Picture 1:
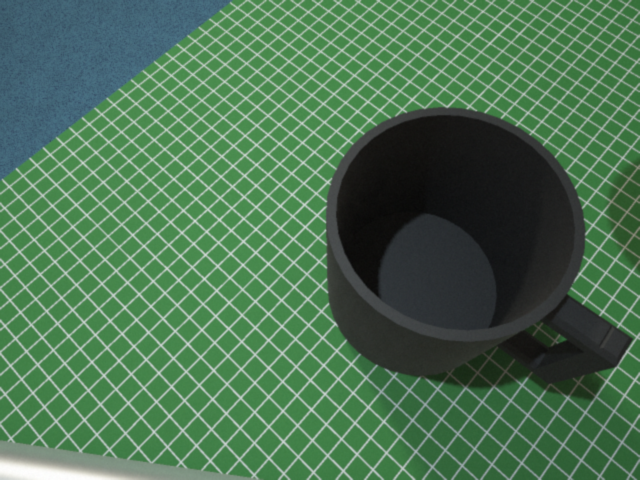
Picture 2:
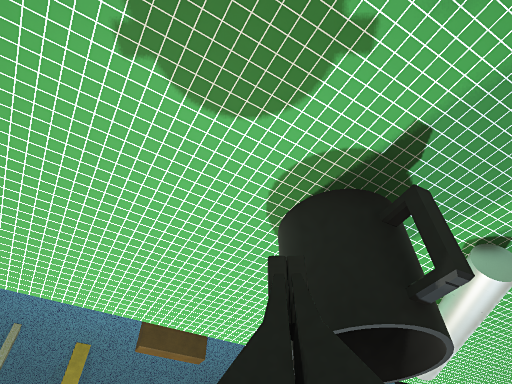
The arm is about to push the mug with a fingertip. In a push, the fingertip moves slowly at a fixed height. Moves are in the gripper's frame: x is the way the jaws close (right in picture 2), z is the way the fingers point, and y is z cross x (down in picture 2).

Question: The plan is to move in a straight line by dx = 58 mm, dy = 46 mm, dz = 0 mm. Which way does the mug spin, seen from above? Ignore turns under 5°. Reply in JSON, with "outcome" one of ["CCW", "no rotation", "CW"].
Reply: {"outcome": "CW"}

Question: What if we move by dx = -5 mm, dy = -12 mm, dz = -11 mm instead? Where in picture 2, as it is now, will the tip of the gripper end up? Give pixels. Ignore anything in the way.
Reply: (274, 272)

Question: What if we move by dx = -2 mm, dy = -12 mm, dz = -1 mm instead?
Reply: (281, 249)

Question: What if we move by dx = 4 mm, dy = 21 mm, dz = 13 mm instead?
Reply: (291, 266)

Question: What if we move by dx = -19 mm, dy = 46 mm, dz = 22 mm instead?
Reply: (244, 278)

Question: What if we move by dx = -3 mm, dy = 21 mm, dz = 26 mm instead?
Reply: (273, 244)

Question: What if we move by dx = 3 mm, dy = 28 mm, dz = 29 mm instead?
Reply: (284, 248)

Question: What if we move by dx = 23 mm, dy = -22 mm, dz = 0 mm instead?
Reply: (353, 229)

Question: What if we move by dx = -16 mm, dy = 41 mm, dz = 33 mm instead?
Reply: (248, 256)
